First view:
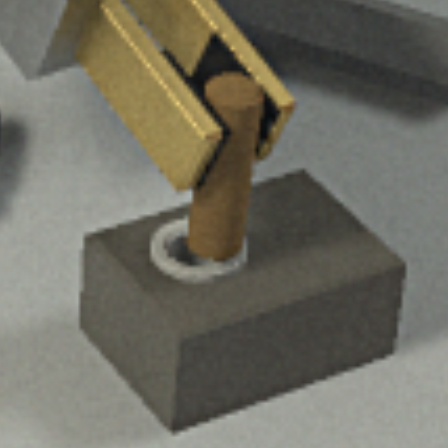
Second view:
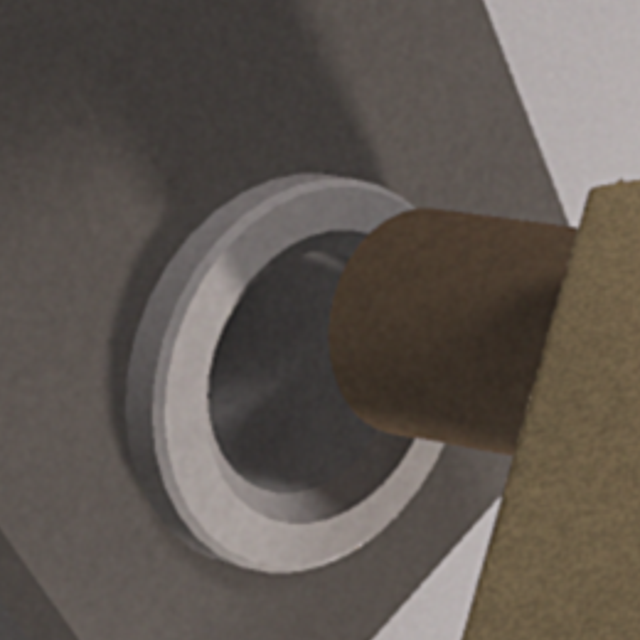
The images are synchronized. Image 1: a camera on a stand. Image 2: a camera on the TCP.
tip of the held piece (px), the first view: [214, 247]
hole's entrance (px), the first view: [199, 245]
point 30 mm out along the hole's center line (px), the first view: [208, 138]
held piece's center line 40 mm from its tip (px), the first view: [233, 102]
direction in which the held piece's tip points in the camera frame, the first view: [-0.11, 0.86, 0.50]
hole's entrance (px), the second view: [329, 377]
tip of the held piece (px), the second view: [399, 318]
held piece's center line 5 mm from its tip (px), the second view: [467, 329]
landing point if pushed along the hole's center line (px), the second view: [374, 313]
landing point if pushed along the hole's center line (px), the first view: [213, 254]
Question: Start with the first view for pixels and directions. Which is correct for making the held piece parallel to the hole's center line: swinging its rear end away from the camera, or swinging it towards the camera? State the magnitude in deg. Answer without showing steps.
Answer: towards, 0.3°
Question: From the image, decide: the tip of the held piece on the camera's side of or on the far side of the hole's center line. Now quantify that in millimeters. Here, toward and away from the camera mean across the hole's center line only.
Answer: camera's side, 3.0 mm
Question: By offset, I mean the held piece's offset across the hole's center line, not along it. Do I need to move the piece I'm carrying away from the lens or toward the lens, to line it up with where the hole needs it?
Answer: I need to move it away from the lens.
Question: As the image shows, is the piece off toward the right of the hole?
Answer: Yes
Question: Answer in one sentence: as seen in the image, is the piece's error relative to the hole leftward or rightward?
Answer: Its error is rightward.
